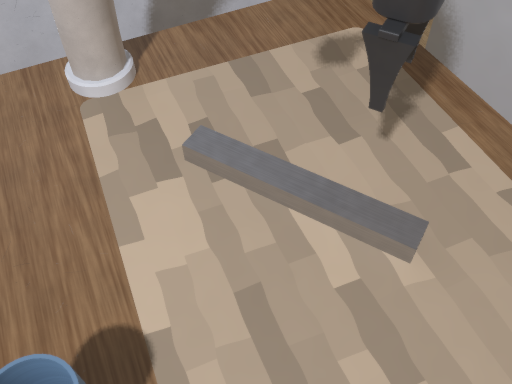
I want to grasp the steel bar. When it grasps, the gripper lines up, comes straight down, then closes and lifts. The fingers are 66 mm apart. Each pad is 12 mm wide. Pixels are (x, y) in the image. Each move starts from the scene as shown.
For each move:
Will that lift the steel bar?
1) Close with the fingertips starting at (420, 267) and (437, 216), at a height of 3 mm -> No
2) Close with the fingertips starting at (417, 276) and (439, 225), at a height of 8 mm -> No
